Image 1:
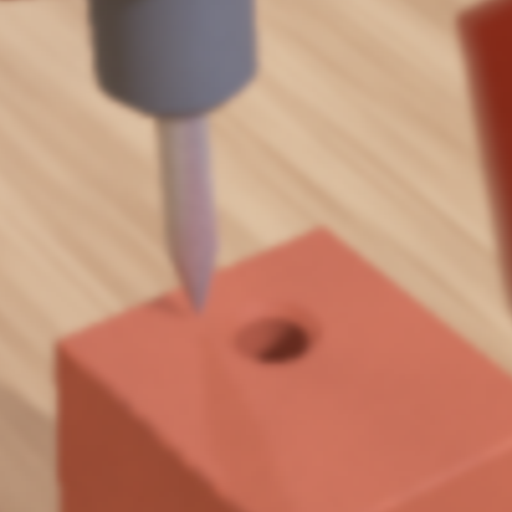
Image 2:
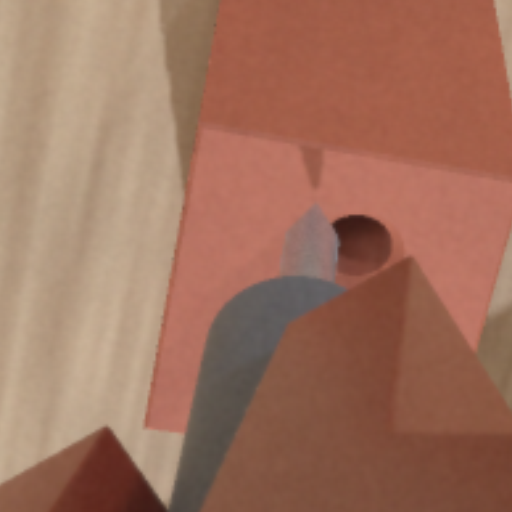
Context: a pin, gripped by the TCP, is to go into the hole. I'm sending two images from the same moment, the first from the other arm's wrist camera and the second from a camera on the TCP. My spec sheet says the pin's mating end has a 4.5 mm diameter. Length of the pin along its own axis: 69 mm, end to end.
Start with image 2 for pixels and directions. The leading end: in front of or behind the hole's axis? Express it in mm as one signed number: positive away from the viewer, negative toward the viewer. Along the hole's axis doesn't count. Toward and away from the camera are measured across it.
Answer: -5.2

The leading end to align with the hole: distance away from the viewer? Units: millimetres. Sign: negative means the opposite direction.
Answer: 5.2

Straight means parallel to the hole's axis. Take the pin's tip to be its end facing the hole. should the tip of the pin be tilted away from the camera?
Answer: no

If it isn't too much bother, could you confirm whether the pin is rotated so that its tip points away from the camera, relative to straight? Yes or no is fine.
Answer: Yes

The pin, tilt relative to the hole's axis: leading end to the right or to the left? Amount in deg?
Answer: Right, 2°

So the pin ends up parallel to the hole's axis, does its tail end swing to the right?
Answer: Yes

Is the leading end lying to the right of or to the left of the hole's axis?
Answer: Left

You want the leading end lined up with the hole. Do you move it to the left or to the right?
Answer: Right
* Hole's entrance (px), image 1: (272, 331)
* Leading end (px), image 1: (198, 313)
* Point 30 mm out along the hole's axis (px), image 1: (279, 29)
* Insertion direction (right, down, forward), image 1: [-0.03, 0.83, 0.55]
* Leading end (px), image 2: (315, 206)
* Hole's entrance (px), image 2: (356, 251)
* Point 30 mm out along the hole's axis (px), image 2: (356, 474)
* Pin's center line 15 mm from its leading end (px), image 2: (305, 293)
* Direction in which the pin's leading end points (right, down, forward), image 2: [-0.09, -0.41, 0.91]
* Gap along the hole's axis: 1.1 mm
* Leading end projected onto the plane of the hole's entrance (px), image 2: (316, 200)
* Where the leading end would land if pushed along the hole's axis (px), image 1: (198, 323)

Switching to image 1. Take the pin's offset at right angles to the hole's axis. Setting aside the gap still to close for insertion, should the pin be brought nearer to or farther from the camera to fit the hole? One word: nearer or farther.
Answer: nearer

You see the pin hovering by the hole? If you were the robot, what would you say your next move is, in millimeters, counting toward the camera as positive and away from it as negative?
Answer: +1.0 mm
